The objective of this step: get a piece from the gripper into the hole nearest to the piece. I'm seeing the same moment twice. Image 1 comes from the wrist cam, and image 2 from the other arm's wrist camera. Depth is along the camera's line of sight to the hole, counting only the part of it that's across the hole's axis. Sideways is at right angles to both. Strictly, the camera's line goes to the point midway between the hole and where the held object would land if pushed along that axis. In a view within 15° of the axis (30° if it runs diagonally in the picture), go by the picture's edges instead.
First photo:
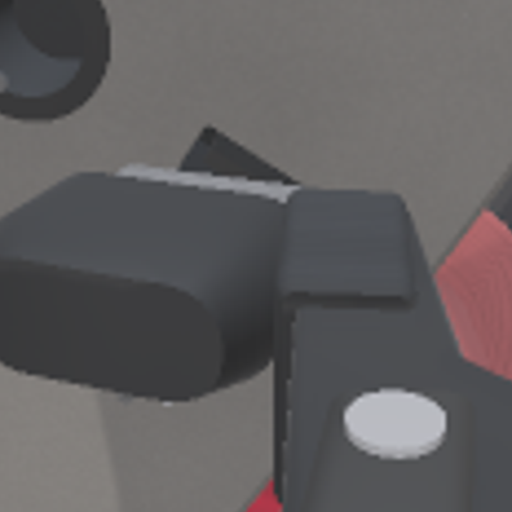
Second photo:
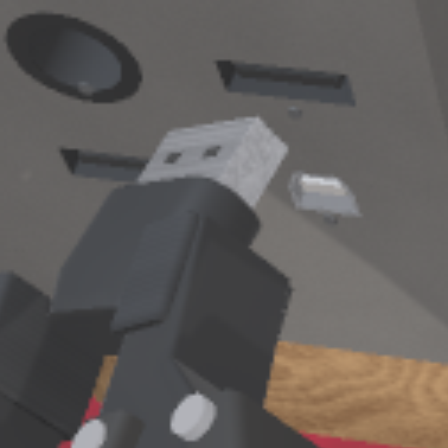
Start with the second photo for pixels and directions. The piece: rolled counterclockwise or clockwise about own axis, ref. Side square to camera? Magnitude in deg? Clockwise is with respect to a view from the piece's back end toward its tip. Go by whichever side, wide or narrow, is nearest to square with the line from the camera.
clockwise, 29 degrees

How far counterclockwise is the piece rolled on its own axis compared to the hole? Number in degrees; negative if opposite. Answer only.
31

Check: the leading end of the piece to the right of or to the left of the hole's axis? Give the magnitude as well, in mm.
left, 4.2 mm

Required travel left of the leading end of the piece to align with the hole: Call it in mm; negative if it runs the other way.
-4.2

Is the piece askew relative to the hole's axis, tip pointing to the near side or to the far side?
near side

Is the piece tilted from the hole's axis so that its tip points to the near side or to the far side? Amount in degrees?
near side, 3 degrees

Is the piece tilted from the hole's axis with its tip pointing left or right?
right

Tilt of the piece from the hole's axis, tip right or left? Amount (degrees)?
right, 9 degrees
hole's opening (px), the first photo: [264, 195]
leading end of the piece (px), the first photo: [215, 207]
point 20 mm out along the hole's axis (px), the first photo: [237, 284]
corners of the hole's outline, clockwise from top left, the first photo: [207, 123], [354, 217], [319, 264], [174, 172]
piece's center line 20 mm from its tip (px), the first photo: [141, 280]
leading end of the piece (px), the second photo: [228, 138]
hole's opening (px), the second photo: [285, 83]
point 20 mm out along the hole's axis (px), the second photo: [238, 209]
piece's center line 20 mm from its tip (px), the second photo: [151, 263]
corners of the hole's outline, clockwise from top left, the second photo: [214, 59], [347, 74], [356, 106], [226, 91]
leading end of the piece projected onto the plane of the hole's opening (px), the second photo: [252, 76]
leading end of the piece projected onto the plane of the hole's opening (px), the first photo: [230, 168]

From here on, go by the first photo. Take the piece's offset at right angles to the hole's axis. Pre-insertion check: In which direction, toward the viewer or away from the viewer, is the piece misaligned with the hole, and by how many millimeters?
Toward the viewer, 1.6 mm

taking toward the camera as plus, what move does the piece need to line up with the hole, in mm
-1.6 mm
